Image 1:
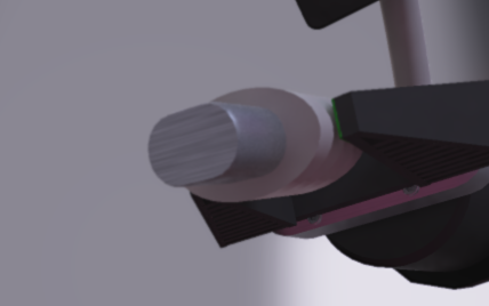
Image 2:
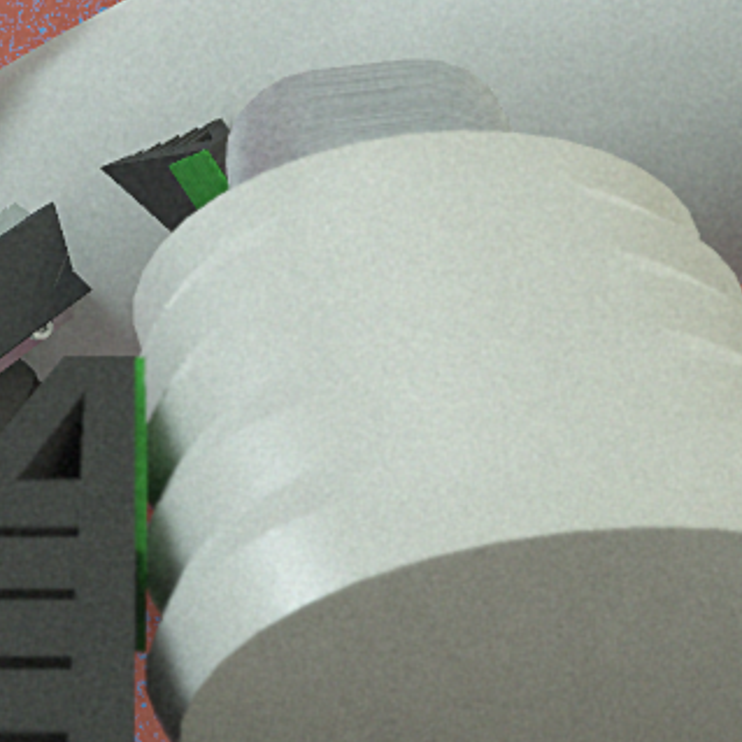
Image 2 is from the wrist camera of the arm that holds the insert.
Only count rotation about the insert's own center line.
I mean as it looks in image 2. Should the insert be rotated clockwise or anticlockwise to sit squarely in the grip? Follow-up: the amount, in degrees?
Clockwise, 7 degrees
